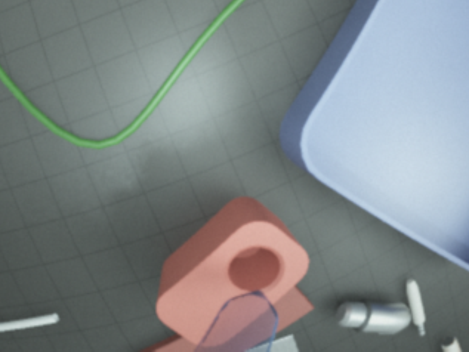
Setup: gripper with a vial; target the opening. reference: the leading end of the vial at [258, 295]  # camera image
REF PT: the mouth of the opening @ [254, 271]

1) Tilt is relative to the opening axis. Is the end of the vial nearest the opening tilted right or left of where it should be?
right
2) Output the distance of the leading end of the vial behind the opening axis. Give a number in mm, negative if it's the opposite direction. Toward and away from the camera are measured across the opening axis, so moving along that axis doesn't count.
5.6
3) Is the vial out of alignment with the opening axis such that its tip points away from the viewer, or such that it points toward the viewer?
away
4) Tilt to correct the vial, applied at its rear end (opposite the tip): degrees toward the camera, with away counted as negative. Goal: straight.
-8°
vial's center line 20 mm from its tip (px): [247, 319]
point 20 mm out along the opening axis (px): [263, 292]
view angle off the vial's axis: 30°
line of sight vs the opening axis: 28°
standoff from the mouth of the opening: 11.8 mm
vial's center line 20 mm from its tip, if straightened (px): [267, 320]
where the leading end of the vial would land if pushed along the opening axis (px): [253, 282]
